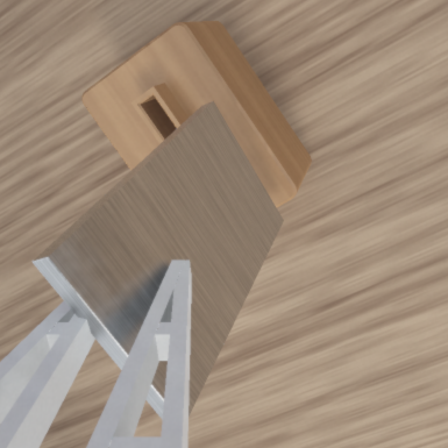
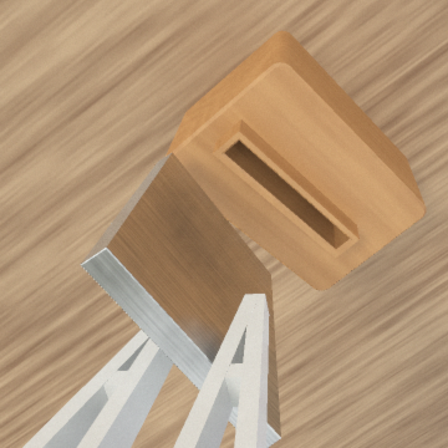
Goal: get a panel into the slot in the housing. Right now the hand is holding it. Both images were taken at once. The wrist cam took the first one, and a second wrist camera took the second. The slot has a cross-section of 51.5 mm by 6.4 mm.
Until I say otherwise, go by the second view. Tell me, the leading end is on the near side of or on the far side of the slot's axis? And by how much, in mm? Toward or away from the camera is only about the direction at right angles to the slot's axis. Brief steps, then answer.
The second view: leading end at [217, 220], slot at [290, 199]
The first view: leading end at [244, 165], slot at [187, 159]
Let g be the gap along the axis, d the offset away from the second view's camera, and s the offset to the right in the second view
s ≈ -21.8 mm
In the second view it looks 6.4 mm out along the axis: 0.52 g + 0.85 d + 0.1 s = 6.4
In the first view it looks -14.0 mm out along the axis: 0.48 g - 0.71 d + 0.52 s = -14.0
Solving: g = 4.9 mm, d = 7.1 mm
Final answer: Far side, 7.1 mm
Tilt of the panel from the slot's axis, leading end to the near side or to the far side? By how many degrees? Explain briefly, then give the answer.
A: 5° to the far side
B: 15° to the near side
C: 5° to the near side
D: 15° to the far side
If it were straight, the panel would be seen about 34° from end-on
It's seen about 19° from end-on
Its tail end leans 34 - 19 = 15° to the near side, so its leading end points to the far side
Final answer: D
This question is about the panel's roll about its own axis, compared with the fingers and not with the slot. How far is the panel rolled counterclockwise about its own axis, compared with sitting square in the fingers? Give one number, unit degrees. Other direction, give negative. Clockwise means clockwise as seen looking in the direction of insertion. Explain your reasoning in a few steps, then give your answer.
Across its leading end, its midline runs from [165, 156] to [264, 278]
Square in the fingers, that would run from [204, 142] to [229, 293]
So it's rolled about 27° counterclockwise
Final answer: +27
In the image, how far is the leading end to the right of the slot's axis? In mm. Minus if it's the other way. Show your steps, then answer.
Leading end at [217, 220], slot at [290, 199]
Gap along the axis ≈ 4.8 mm
Pushed straight in, it lands at [219, 212]
Its miss has a component of 69.8 px left
Scale that way ≈ 3.2 px/mm
Offset = 69.8 / 3.2 = 21.8 mm
Final answer: -21.8
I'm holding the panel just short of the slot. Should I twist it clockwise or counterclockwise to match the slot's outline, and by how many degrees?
Counterclockwise, 9 degrees.
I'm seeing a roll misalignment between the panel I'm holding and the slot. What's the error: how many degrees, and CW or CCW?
9° CW
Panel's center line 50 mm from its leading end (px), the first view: [173, 265]
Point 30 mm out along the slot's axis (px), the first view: [148, 188]
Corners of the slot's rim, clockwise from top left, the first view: [139, 104], [152, 95], [234, 212], [220, 220]
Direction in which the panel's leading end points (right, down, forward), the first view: [0.26, -0.45, 0.85]
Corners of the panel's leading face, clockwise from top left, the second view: [158, 161], [172, 151], [271, 274], [258, 283]
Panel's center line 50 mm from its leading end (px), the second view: [202, 294]
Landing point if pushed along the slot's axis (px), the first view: [248, 161]
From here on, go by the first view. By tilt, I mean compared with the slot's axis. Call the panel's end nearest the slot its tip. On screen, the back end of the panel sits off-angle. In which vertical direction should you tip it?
Up
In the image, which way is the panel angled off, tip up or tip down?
Tip up
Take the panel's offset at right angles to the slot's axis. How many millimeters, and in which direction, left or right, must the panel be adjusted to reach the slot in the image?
22.9 mm, left
